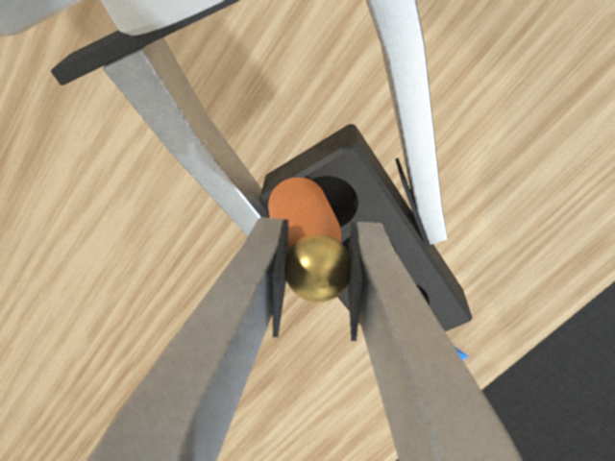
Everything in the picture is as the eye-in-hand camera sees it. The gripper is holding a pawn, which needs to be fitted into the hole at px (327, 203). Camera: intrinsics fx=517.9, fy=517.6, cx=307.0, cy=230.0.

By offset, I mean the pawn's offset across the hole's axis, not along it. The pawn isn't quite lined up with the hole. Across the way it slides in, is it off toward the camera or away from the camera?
toward
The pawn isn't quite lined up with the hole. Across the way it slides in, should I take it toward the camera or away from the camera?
away
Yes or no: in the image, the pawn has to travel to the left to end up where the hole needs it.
No
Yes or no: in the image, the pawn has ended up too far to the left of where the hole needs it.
Yes
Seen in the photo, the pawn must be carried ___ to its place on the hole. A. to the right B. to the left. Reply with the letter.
A
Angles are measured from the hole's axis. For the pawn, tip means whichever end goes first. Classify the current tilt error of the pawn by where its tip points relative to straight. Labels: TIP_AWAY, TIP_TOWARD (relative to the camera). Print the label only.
TIP_AWAY
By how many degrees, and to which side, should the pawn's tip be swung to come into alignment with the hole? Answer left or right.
9.4 degrees, right
